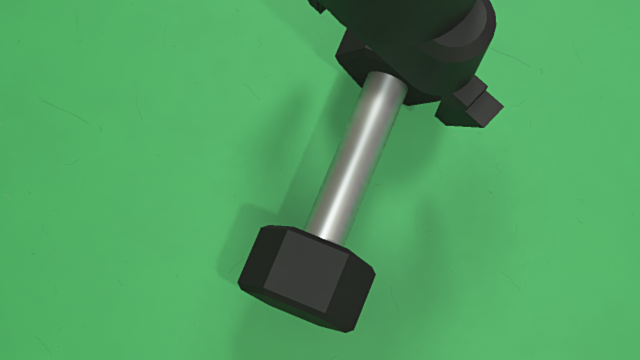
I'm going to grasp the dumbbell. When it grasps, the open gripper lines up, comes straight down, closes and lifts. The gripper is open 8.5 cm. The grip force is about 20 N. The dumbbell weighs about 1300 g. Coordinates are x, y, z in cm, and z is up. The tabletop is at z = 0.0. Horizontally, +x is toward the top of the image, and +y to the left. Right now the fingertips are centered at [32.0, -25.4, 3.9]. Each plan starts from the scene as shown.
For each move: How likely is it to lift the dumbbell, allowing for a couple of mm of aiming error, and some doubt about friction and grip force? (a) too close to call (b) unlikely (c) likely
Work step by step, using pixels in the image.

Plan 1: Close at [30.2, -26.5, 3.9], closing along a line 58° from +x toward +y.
Open fingertips: [332, 54] and [466, 133]
Their height above the table: 3.9 cm
Way in: clear.
The fingers overlap it by 0.2 cm from their tips.
They meet a corner or a slope.
That's too steep for friction to hold.
Answer: b

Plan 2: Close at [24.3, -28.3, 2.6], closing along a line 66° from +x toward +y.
Open fingertips: [359, 174] and [504, 235]
Their height above the table: 2.6 cm
Way in: a finger hits the dumbbell at [351, 166].
Answer: b
